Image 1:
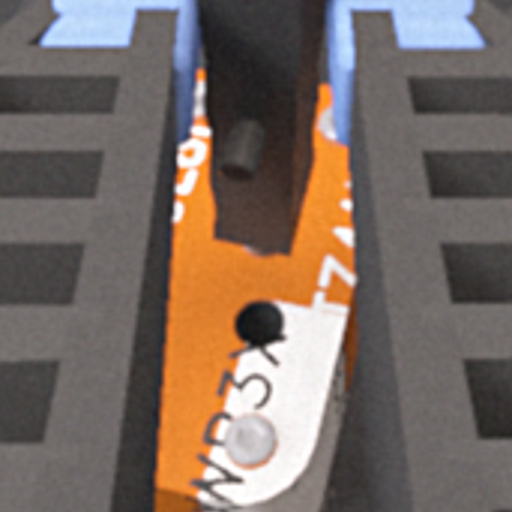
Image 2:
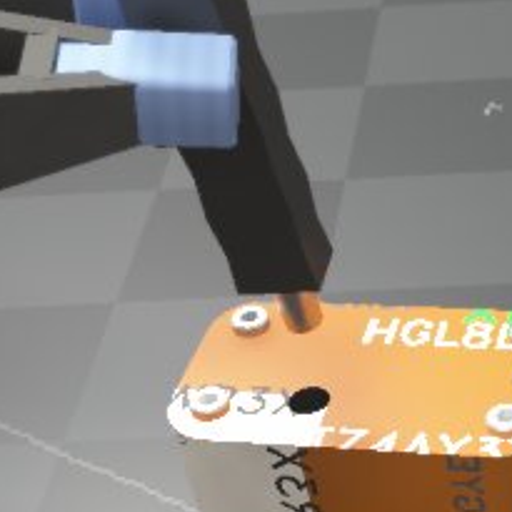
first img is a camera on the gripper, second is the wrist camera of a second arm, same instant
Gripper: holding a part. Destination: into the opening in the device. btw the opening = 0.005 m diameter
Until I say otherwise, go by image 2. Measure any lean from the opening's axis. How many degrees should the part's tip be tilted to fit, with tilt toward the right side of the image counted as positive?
-6.9°
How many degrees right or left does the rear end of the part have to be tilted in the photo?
6.9° right.
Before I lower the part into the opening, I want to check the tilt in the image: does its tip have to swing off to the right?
No
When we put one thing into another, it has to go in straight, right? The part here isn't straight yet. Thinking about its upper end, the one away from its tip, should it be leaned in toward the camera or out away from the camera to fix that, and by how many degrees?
Out away from the camera, 3.9 degrees.
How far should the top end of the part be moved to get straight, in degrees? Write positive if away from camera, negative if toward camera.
+3.9°
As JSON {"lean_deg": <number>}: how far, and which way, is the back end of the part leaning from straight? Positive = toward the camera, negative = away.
{"lean_deg": 3.9}
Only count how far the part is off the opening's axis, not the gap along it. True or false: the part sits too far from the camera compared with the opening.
False
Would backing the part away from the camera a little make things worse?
No
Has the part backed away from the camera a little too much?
No
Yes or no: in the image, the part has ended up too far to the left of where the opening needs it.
No
